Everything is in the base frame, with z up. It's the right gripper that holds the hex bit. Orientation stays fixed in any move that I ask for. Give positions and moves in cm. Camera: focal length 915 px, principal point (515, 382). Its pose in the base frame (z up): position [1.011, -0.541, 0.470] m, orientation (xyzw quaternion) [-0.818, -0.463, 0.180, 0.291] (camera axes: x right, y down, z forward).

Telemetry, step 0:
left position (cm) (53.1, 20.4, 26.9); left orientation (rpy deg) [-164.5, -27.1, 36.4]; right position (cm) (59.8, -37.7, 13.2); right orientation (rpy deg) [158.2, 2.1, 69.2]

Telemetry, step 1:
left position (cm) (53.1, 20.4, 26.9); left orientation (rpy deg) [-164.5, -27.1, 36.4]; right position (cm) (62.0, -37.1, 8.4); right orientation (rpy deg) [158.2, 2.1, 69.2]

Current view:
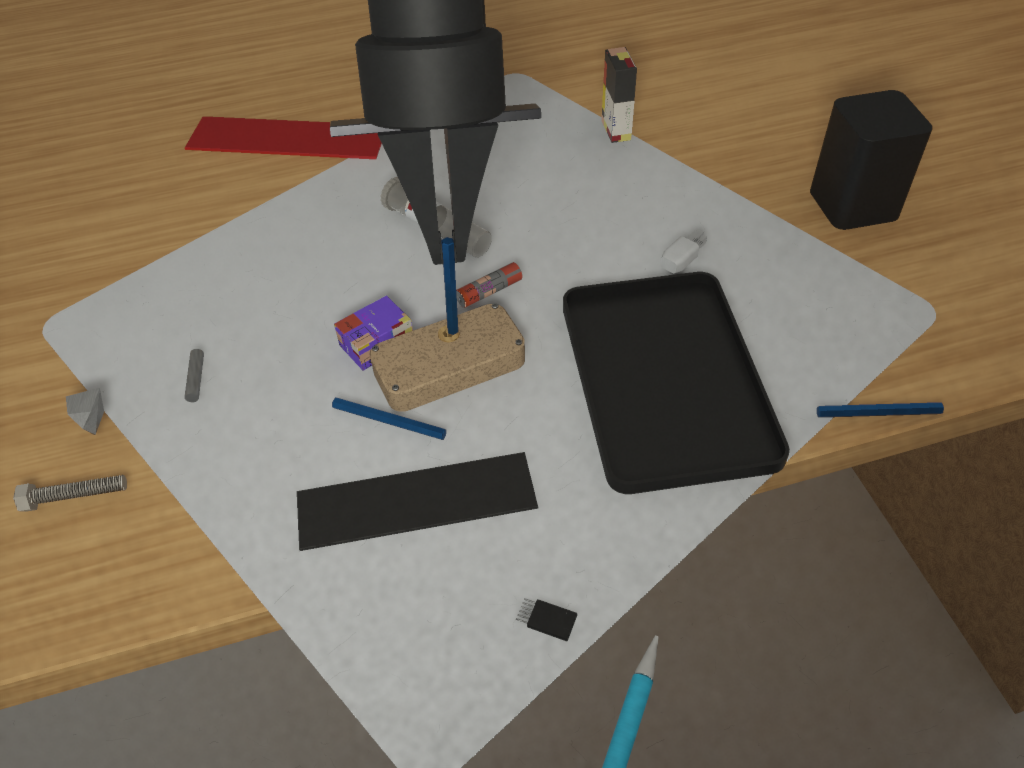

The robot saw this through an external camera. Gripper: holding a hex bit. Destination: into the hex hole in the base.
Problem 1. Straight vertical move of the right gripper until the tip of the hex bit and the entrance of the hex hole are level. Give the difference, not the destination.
(0.0, 0.0, 0.0)
